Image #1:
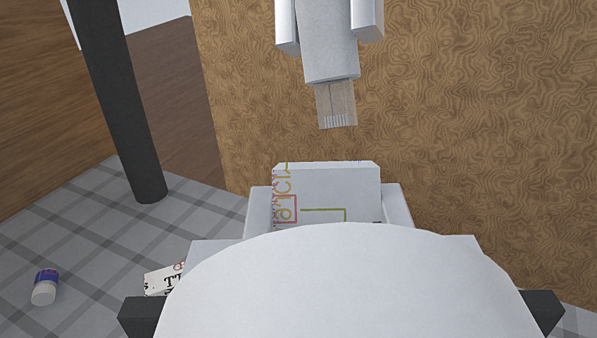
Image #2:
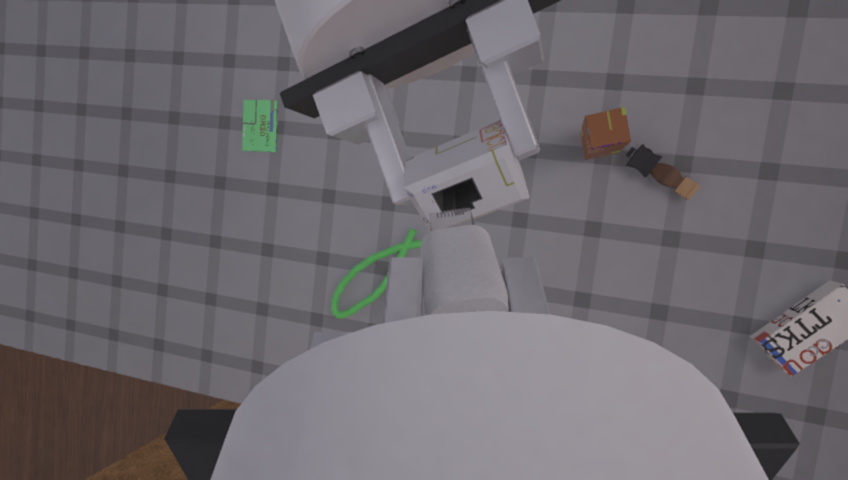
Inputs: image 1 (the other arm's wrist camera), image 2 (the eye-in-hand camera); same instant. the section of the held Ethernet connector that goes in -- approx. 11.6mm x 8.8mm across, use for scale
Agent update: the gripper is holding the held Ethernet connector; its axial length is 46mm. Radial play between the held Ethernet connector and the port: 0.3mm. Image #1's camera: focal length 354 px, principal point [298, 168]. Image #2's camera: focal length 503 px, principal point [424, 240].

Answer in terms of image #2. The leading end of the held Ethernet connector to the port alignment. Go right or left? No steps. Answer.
Right
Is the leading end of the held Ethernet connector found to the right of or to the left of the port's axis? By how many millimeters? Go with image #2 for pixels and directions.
Left, 2 mm
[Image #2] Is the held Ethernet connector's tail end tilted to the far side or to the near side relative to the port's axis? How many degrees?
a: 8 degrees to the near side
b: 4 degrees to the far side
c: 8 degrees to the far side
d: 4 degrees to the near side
a
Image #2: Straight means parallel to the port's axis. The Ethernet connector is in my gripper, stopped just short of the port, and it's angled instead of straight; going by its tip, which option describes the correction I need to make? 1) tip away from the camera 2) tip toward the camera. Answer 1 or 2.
2
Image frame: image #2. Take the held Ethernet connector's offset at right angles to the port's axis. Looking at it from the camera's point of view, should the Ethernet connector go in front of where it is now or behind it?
front
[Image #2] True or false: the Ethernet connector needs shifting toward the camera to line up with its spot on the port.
True
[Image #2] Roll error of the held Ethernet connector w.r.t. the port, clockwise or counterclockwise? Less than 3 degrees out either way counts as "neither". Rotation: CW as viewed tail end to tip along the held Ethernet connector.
Clockwise
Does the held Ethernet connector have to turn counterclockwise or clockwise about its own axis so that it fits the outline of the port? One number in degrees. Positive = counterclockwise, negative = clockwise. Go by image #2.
18
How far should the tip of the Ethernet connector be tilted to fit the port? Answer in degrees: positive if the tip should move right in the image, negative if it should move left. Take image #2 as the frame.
+4°
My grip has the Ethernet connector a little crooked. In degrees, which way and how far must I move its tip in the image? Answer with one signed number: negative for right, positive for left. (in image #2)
-4°
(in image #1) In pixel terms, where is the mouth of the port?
[332, 161]
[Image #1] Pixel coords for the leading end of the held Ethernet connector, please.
[338, 127]
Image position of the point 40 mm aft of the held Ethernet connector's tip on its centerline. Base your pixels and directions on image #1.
[323, 1]
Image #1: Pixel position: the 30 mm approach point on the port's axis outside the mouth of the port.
[330, 70]
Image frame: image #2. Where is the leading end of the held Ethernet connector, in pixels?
[450, 220]
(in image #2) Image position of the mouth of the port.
[457, 196]
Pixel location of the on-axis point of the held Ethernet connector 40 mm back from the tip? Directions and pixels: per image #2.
[466, 304]
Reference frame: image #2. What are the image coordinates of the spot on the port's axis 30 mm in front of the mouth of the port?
[461, 260]
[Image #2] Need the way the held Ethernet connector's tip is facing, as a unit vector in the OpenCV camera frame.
[-0.04, -0.48, 0.88]
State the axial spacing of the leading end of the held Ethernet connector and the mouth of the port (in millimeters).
11 mm
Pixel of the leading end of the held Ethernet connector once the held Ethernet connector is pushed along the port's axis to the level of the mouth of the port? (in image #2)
[449, 199]
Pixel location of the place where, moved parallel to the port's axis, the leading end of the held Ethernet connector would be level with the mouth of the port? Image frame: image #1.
[339, 161]
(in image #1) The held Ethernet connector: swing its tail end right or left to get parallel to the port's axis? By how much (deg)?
Right, 6 degrees
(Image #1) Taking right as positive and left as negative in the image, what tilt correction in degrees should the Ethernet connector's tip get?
-6°
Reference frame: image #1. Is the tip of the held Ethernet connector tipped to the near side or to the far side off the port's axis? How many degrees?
Far side, 7 degrees
